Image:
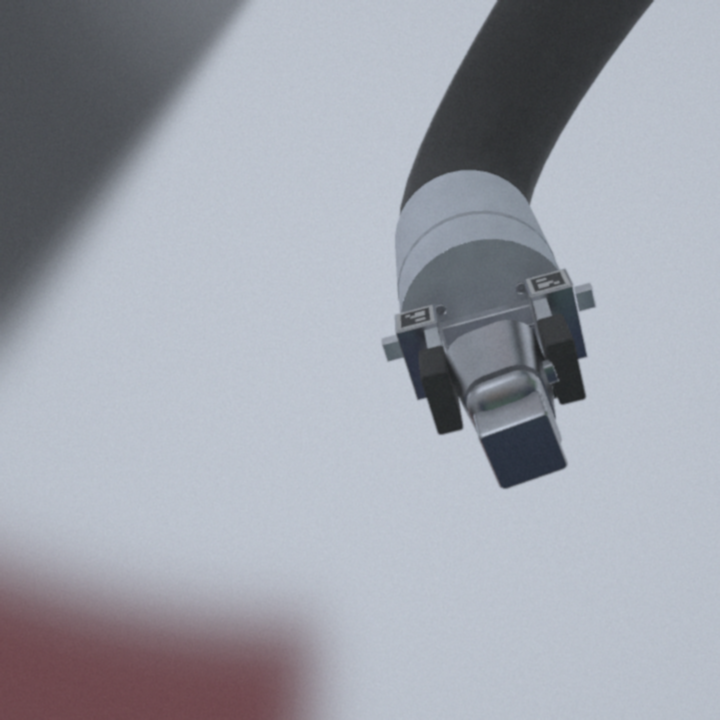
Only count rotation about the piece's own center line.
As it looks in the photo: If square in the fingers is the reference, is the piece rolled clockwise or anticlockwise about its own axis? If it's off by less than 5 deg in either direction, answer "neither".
Anticlockwise
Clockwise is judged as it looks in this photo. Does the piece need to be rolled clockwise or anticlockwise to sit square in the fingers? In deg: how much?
6 deg clockwise
